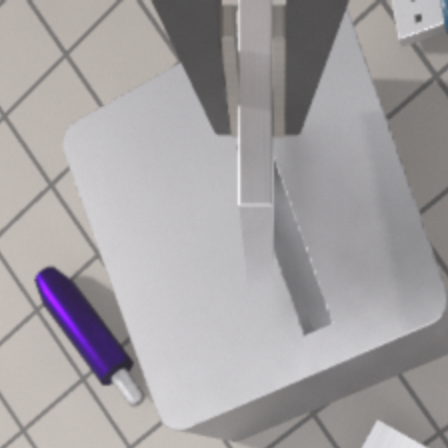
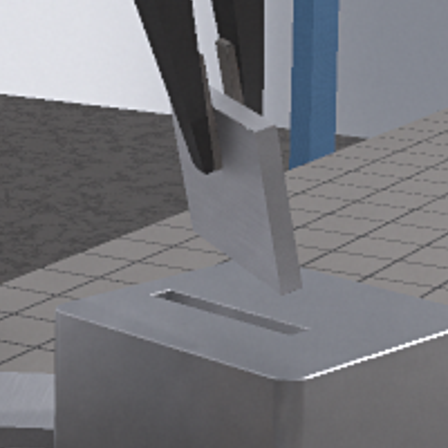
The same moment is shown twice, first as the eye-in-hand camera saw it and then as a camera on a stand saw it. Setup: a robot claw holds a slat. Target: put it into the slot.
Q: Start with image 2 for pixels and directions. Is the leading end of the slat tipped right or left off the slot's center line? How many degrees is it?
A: 10° right
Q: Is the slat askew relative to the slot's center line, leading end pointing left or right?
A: right
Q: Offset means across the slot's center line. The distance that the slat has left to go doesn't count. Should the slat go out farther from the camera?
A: Yes
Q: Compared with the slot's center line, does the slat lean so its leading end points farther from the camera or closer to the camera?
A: farther
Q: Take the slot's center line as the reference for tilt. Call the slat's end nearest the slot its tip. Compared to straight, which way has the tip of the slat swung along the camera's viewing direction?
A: Away from the camera
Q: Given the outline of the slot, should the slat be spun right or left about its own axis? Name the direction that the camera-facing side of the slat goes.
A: right
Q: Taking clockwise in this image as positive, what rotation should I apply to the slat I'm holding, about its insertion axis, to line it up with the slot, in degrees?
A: -20°
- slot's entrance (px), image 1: [284, 233]
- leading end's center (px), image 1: [260, 186]
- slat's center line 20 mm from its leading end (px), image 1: [258, 137]
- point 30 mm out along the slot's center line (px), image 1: [246, 190]
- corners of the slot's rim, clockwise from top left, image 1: [236, 145], [263, 131], [331, 322], [304, 334]
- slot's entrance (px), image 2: [228, 311]
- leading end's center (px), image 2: [245, 258]
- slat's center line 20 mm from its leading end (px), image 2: [232, 182]
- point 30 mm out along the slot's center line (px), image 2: [230, 188]
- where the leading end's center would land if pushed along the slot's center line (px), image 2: [244, 317]
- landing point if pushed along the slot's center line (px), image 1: [278, 207]
